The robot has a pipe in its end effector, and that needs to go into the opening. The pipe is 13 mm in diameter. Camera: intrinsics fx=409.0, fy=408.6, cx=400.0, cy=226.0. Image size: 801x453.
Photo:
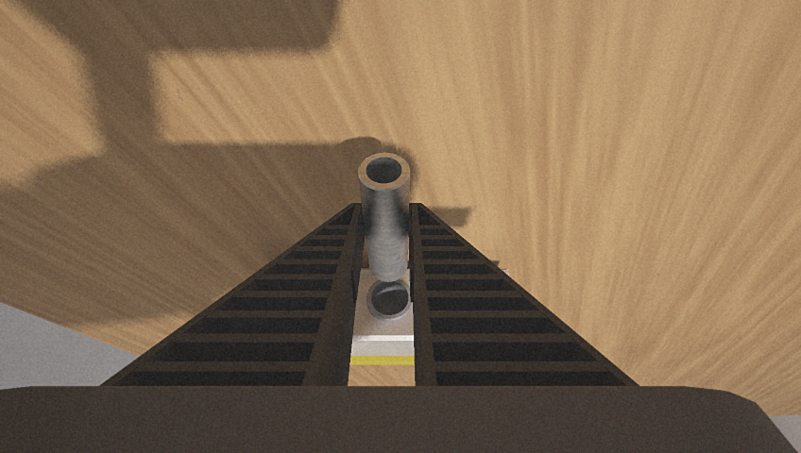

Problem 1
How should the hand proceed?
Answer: It's lined up and straight, so push it straight in.
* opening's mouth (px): (389, 297)
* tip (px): (388, 265)
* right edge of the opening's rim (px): (408, 296)
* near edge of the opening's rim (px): (390, 315)
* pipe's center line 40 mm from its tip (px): (384, 188)
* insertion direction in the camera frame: [0.00, 0.58, 0.81]
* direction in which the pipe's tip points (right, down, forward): [0.00, 0.58, 0.81]
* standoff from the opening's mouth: 25.5 mm
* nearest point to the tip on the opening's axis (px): (388, 264)
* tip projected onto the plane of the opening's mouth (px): (389, 297)
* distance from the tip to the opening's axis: 0.1 mm
